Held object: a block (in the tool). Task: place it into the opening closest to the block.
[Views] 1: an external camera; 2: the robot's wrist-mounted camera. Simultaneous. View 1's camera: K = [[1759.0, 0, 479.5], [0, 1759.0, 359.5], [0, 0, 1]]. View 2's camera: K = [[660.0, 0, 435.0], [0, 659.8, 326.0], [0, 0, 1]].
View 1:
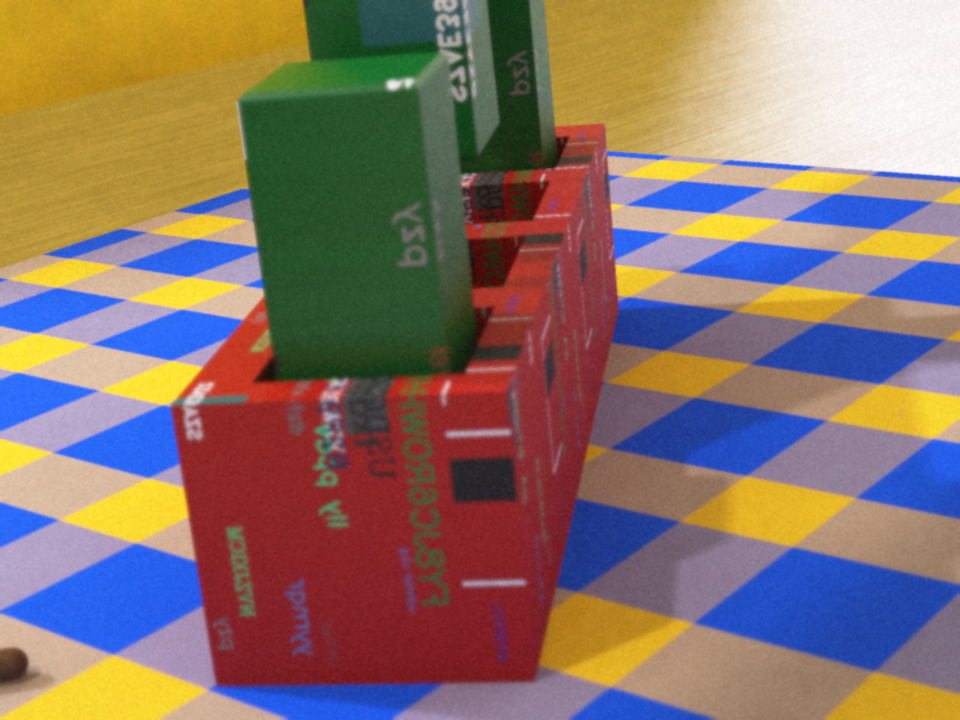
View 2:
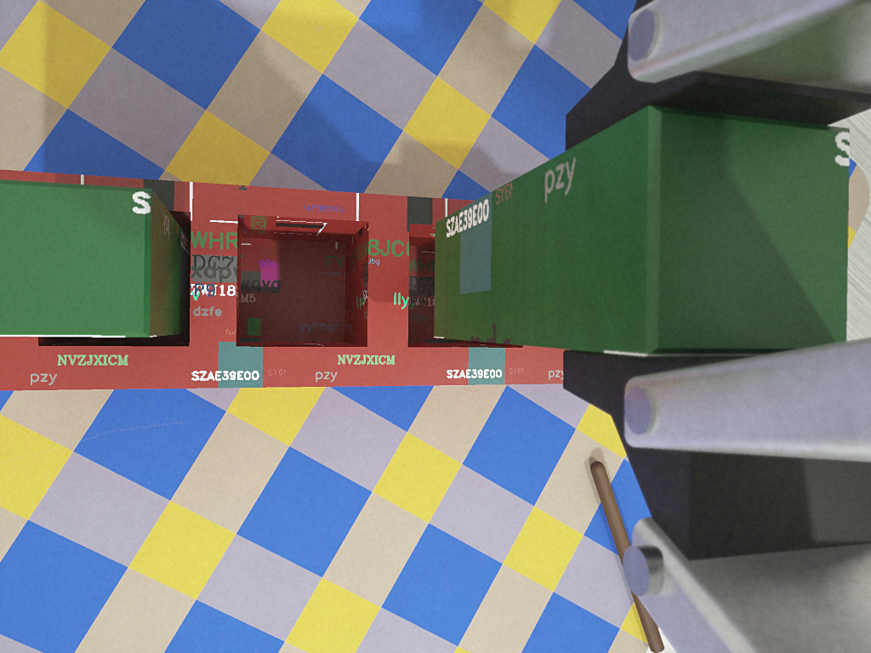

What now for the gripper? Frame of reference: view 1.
It's lined up and straight, so guide it straight in.
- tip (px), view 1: (415, 149)
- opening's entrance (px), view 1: (425, 265)
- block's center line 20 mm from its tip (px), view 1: (401, 29)
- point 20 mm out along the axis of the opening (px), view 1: (413, 149)
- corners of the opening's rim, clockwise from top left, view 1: (356, 245), (526, 235), (503, 287), (317, 296)
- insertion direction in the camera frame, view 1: [0.10, 0.94, 0.32]
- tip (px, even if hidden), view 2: (487, 282)
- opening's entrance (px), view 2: (467, 287)
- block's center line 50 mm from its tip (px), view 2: (598, 263)
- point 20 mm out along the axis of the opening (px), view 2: (495, 282)
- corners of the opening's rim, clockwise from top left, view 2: (409, 223), (524, 229), (522, 347), (407, 347)
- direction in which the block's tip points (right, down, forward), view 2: [-0.26, -0.01, 0.96]
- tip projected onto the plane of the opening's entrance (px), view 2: (461, 286)
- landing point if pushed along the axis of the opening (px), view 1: (427, 262)
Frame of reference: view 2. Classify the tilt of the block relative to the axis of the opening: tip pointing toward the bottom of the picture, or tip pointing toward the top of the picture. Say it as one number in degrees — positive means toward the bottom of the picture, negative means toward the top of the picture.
0
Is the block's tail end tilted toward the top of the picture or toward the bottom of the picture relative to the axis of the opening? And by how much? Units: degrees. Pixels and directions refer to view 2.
0 degrees
